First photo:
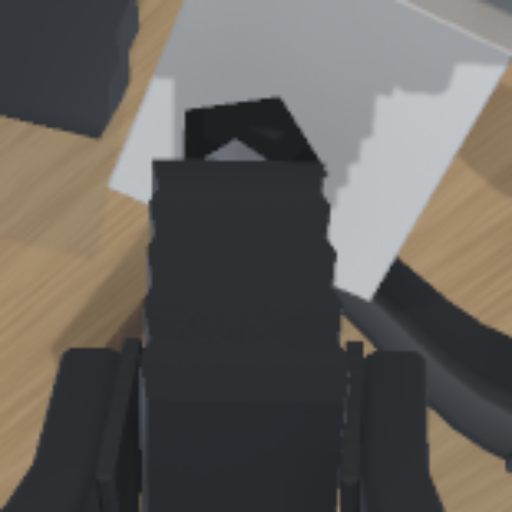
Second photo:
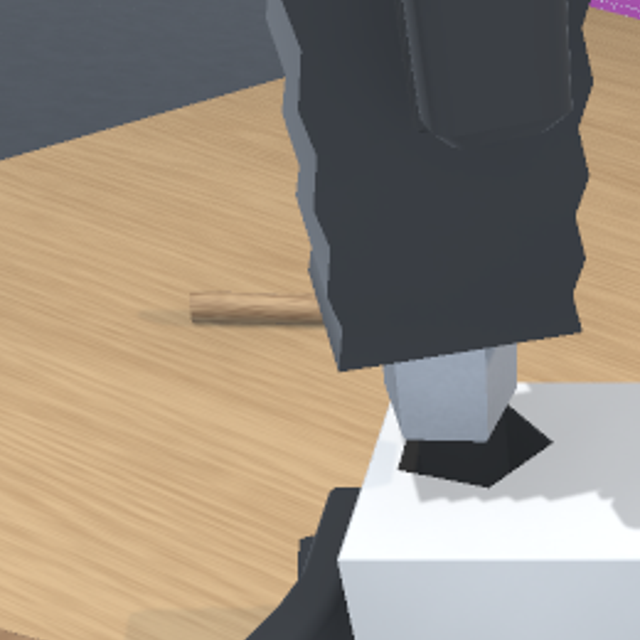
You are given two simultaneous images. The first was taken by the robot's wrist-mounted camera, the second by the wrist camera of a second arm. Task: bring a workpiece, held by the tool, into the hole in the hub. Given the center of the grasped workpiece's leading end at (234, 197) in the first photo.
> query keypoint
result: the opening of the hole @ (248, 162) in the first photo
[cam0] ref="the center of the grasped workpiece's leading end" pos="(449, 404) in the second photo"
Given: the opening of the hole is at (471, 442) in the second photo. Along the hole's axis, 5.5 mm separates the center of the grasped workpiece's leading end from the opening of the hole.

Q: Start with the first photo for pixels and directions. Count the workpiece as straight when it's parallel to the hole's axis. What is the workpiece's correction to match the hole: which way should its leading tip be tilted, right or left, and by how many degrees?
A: Right, 9 degrees
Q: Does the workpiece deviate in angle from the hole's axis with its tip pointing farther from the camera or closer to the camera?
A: farther
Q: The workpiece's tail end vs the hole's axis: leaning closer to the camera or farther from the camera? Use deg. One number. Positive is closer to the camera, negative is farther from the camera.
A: 3
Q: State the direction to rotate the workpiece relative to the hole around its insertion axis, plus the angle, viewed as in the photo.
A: clockwise, 21°
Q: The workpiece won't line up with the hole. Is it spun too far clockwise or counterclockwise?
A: It's spun 21° too far counterclockwise.
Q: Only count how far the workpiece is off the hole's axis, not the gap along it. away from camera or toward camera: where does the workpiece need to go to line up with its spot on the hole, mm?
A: toward camera, 2.1 mm
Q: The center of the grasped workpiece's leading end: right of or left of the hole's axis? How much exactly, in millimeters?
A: 0.4 mm left
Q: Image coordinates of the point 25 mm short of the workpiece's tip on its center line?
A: (237, 309)
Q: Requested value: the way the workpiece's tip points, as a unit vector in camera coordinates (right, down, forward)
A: [-0.06, -0.61, 0.79]
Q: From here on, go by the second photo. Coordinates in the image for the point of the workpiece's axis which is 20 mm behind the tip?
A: (440, 264)
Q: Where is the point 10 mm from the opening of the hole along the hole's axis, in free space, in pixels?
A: (464, 372)
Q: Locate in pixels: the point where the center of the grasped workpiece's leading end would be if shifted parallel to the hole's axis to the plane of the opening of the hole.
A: (454, 442)
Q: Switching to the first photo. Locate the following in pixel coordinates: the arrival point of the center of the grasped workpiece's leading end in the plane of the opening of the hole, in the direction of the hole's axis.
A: (240, 175)
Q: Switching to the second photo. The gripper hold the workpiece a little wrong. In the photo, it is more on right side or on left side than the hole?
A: Left side
